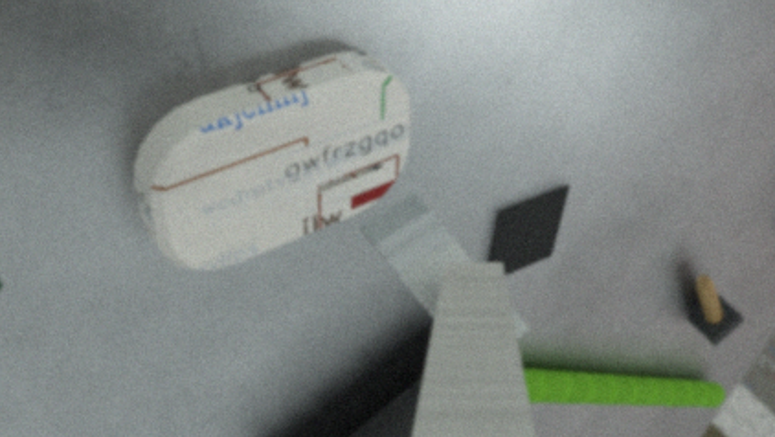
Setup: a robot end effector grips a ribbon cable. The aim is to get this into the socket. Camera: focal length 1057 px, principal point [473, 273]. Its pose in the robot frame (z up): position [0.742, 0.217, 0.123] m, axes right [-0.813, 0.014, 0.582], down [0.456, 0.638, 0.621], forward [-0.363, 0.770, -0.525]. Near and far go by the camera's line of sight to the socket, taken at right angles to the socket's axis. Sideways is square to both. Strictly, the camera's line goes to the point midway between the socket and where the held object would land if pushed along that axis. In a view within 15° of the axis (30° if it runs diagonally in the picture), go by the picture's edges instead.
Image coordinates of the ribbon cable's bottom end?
[386, 209]
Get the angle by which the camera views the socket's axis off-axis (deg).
50°
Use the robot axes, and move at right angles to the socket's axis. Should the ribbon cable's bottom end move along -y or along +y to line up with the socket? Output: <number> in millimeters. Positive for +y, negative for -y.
+4.9
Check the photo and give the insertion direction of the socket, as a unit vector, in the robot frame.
[0.00, 0.00, -1.00]
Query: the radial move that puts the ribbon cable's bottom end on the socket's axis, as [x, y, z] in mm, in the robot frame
[-1.2, 4.9, 0.0]
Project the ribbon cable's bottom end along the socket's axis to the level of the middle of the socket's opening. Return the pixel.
[341, 160]
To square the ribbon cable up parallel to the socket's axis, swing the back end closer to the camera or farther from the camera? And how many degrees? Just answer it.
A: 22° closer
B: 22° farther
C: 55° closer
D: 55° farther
A
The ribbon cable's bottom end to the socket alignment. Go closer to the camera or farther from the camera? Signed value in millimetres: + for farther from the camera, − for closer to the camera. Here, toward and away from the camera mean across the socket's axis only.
+4.9
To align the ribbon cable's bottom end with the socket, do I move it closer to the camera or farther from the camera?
farther
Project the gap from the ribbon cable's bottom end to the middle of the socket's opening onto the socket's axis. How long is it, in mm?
13.7 mm
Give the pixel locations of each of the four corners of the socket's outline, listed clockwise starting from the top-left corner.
[319, 187], [382, 163], [382, 169], [319, 194]
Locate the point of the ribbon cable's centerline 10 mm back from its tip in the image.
[426, 257]
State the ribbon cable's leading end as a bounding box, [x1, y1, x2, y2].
[358, 192, 414, 228]
